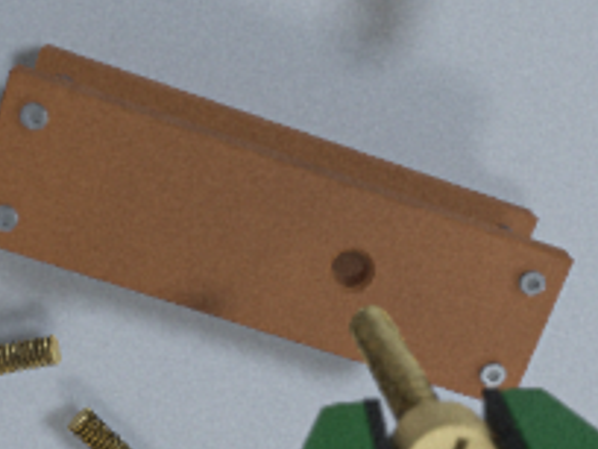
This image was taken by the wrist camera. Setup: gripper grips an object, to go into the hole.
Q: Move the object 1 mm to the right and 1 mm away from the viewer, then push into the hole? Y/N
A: No. That move goes the wrong way. Swing the object's tail end 6° to the left and 3° toward the viewer, pivoting on its tip. Shift the object 1 mm to the left and 1 mm away from the viewer. Then slide it straight in.
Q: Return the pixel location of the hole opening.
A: (350, 270)
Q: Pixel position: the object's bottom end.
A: (369, 324)
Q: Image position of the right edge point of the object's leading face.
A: (389, 318)
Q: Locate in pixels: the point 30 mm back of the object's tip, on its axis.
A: (423, 422)
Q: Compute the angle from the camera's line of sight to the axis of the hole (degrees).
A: 19°
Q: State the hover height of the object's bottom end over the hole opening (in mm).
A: 26 mm
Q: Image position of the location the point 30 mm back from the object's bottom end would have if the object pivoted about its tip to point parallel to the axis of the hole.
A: (393, 419)
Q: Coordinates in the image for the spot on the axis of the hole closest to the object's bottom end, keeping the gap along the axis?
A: (364, 330)
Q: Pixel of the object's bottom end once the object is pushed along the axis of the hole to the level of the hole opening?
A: (354, 265)
